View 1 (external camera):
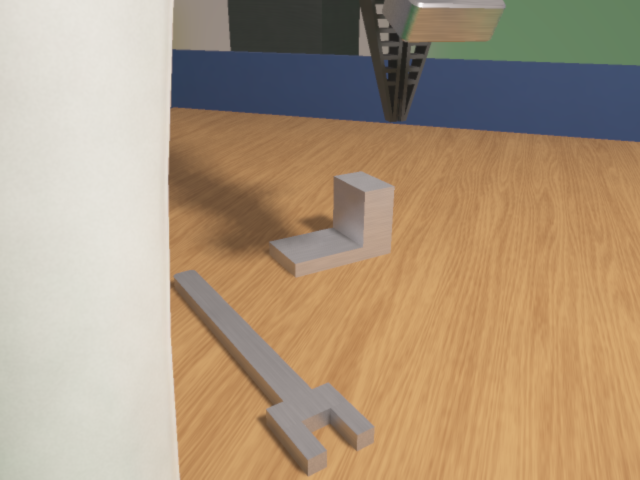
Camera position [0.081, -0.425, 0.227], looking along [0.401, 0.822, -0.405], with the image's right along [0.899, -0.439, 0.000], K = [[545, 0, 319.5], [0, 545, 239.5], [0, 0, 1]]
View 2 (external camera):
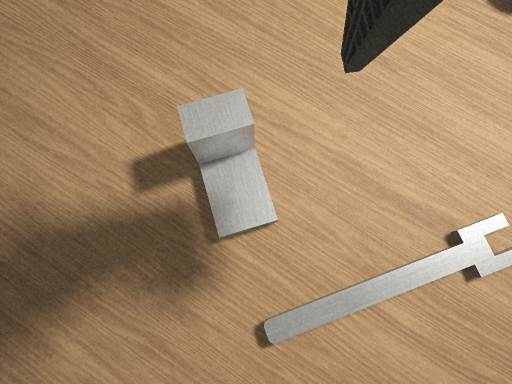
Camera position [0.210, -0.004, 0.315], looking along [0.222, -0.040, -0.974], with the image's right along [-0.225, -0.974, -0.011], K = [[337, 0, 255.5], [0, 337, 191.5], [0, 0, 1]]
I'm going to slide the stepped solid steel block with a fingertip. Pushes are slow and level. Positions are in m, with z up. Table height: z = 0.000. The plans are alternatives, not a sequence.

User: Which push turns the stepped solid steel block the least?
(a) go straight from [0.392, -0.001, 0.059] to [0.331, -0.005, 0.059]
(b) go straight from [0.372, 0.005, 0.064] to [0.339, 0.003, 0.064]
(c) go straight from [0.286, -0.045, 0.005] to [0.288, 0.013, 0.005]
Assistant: (b)
